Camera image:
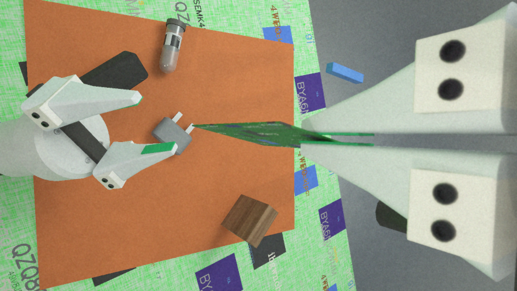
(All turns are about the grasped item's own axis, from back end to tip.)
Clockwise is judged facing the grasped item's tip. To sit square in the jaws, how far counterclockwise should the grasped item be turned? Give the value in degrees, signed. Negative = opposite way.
-12

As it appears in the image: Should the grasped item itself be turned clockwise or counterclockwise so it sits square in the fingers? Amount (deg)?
12° counterclockwise
